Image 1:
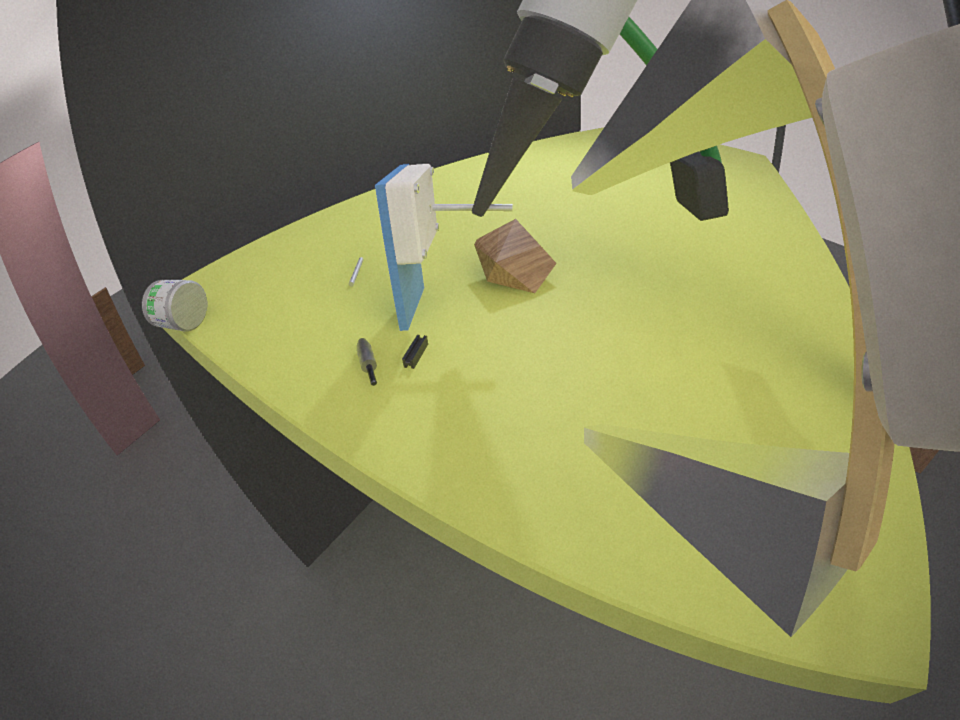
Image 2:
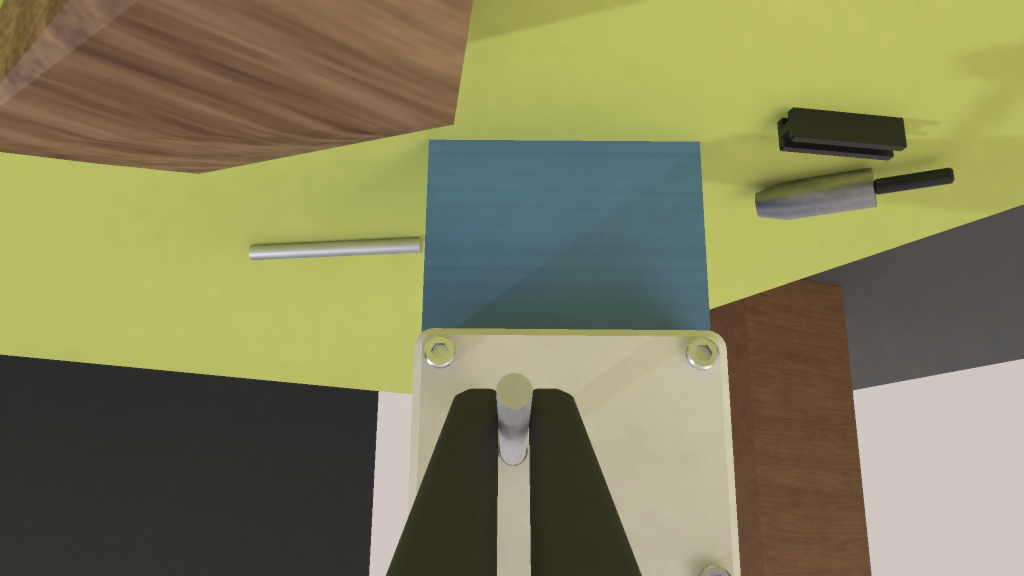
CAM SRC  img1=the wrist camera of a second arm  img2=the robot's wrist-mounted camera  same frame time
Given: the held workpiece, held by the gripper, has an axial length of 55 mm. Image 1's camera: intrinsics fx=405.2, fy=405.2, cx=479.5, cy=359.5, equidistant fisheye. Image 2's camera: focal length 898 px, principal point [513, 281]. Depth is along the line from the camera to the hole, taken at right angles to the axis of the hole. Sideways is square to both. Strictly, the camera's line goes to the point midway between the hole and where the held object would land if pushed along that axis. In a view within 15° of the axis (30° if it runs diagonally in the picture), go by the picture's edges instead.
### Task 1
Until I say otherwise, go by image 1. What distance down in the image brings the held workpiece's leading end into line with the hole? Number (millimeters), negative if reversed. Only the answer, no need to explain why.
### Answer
0.6
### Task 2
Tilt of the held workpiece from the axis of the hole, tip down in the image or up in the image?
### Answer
Up
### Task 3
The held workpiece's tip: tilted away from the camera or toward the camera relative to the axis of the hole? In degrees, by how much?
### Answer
0°
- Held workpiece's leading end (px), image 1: [433, 207]
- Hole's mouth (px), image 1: [430, 208]
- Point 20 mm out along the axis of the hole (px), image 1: [458, 207]
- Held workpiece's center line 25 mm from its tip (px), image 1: [468, 207]
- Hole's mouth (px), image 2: [513, 449]
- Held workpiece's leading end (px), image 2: [513, 451]
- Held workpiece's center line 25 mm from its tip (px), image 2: [513, 429]
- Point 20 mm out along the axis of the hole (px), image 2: [513, 437]
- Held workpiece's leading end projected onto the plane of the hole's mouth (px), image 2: [513, 453]
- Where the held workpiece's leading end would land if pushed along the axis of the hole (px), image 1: [430, 207]
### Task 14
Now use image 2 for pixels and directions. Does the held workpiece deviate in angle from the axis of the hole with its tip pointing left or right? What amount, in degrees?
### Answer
0°
